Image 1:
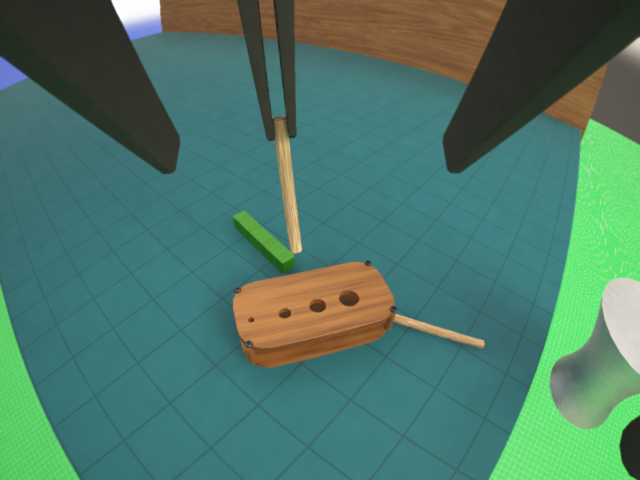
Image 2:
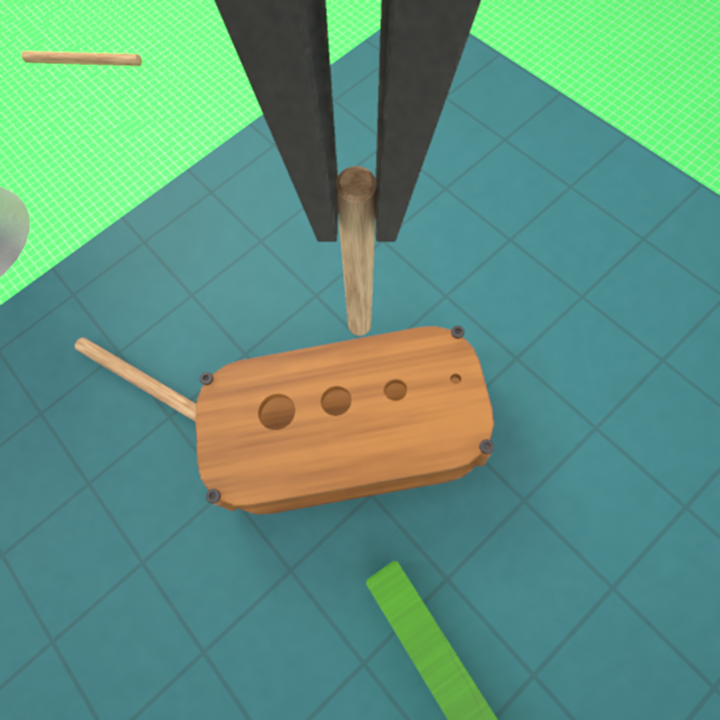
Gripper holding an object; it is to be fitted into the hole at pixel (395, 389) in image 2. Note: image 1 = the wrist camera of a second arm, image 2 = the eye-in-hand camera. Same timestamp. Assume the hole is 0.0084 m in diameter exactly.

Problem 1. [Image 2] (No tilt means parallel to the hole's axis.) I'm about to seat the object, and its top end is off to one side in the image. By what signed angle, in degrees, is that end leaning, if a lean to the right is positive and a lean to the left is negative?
4°
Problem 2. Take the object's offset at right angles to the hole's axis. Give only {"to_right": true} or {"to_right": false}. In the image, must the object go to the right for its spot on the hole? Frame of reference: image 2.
{"to_right": true}
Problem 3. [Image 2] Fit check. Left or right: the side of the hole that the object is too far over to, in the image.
Left
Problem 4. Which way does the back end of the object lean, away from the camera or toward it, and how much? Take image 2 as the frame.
Toward the camera, 8 degrees.
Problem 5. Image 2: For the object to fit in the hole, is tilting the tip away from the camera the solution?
No
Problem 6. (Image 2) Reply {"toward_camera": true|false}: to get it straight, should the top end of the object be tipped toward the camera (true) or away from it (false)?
{"toward_camera": false}
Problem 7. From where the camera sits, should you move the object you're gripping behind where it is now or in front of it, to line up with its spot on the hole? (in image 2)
In front
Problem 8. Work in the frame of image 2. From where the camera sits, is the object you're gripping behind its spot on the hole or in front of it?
Behind
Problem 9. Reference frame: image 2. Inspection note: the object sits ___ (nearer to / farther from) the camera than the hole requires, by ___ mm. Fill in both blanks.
Farther from, 1 mm
